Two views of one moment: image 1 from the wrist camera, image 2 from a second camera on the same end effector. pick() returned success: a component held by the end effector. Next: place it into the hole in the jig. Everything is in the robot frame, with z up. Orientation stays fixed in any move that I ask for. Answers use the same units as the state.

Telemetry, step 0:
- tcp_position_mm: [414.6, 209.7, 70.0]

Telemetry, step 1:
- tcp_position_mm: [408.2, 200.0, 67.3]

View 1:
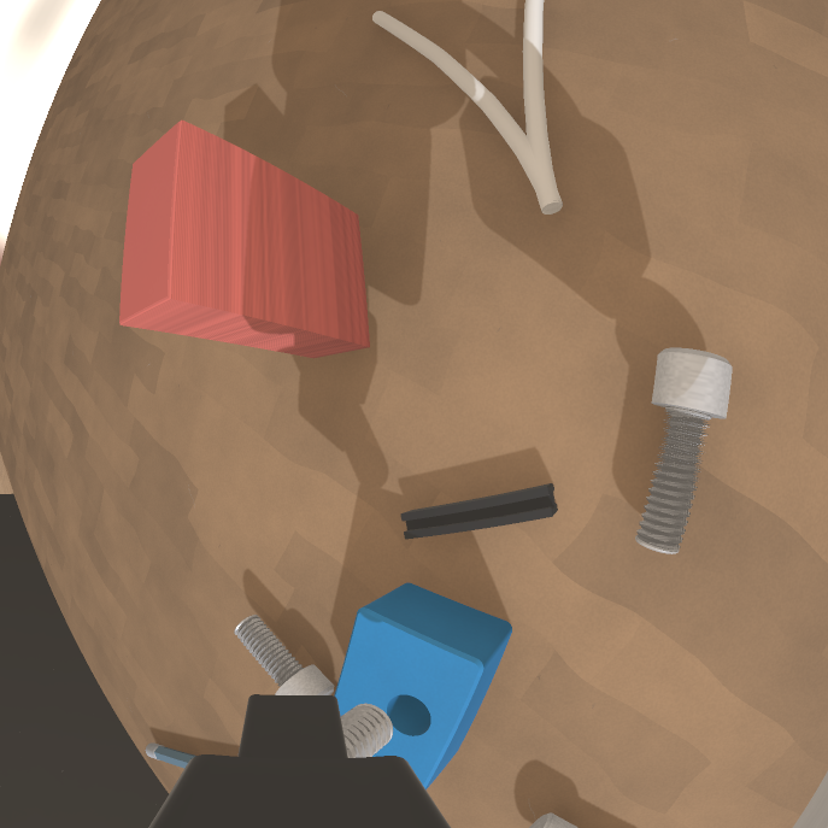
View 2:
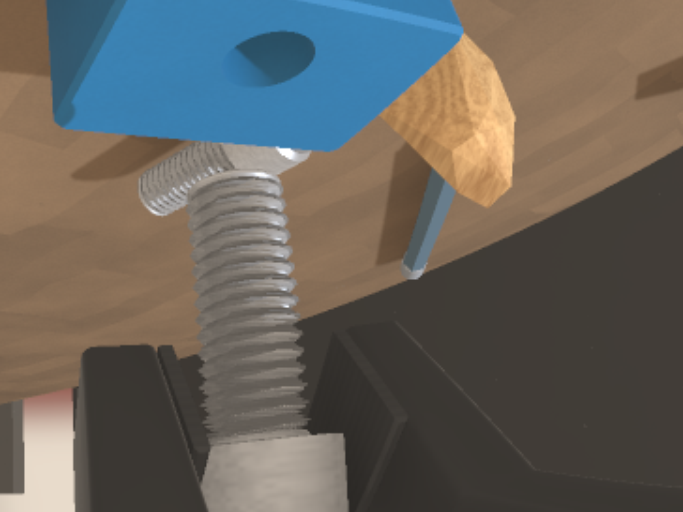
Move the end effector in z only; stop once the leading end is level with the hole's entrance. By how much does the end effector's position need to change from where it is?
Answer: [0.0, 0.0, -18.2]

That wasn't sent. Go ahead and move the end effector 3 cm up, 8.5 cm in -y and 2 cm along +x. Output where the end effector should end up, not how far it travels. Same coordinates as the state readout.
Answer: [428.2, 115.0, 97.3]

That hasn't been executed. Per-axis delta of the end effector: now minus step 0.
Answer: [-6.4, -9.7, -2.7]

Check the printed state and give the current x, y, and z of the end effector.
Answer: [408.2, 200.0, 67.3]
